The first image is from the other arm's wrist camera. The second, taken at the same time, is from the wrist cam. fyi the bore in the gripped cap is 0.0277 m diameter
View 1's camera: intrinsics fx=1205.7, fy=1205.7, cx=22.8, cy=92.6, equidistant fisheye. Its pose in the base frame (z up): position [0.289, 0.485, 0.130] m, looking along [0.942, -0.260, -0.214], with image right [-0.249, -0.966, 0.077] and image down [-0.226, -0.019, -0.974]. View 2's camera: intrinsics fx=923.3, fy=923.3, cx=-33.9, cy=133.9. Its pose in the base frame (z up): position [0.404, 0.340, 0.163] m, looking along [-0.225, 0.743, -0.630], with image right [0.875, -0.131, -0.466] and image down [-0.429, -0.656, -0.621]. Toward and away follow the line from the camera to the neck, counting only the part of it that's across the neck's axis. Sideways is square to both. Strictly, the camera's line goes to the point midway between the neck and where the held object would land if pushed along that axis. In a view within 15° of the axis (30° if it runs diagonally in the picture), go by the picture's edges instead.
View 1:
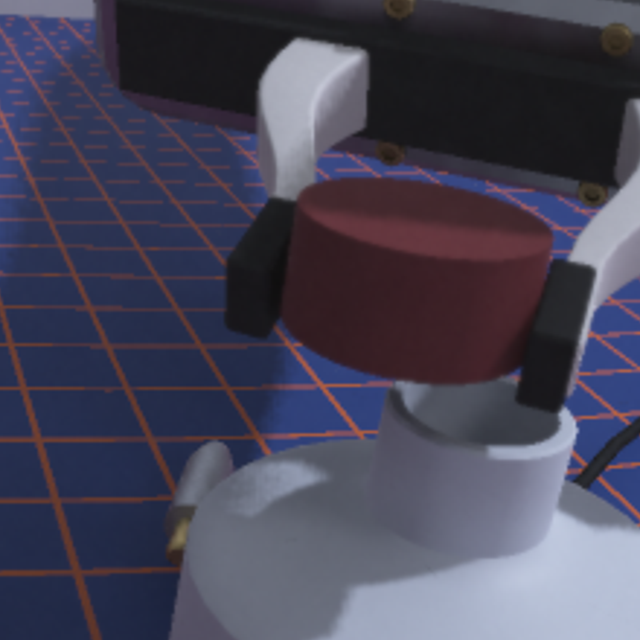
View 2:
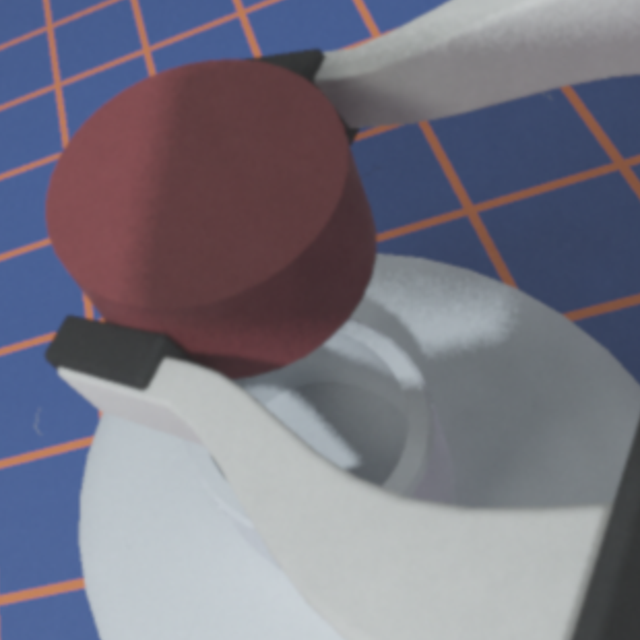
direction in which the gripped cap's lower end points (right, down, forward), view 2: [0.47, 0.62, 0.63]
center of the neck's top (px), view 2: [300, 415]
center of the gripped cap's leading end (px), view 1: [405, 331]

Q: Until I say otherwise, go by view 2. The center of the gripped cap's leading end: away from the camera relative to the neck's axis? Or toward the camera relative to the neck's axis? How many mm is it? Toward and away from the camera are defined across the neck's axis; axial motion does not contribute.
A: away, 14 mm

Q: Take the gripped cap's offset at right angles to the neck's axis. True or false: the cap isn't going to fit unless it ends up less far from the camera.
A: True
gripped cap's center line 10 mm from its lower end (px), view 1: [419, 253]
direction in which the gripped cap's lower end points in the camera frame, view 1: [-0.08, 0.97, 0.21]
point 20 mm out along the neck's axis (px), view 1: [513, 263]
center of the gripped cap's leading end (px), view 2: [227, 252]
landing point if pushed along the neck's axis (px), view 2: [256, 306]
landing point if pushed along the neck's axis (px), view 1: [387, 418]
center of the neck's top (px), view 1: [482, 408]
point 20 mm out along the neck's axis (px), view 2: [249, 323]
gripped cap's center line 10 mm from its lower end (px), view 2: [200, 200]
